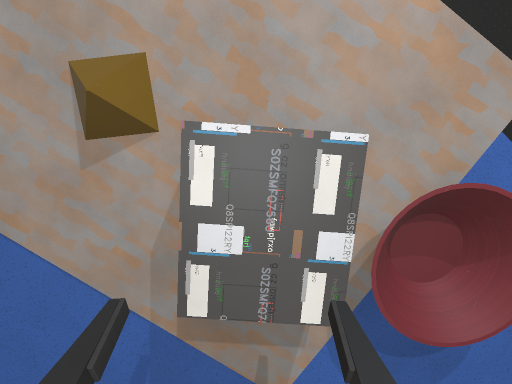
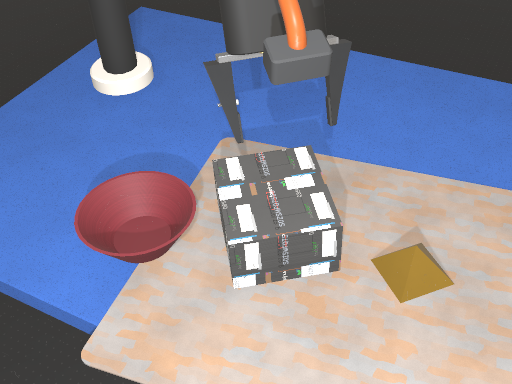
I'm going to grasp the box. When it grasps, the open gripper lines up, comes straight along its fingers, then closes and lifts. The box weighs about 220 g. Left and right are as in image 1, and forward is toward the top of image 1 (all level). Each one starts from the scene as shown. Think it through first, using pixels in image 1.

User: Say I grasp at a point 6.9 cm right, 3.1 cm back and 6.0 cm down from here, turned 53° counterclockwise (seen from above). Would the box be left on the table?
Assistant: Open fingertips: (301, 340) and (387, 245)
Their height above the table: 6.2 cm
Way in: clear.
The fingers overlap it by 0.4 cm from their tips.
They only catch its edge, so the first finger pushes it aside.
Answer: Yes

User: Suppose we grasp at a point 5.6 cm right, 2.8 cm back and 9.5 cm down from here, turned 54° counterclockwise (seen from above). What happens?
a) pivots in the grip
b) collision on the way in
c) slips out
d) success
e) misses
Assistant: Open fingertips: (279, 308) and (348, 225)
Their height above the table: 2.7 cm
Way in: clear.
The fingers overlap it by 4.1 cm from their tips.
They meet a corner or a slope.
That's too steep for friction to hold.
Answer: c
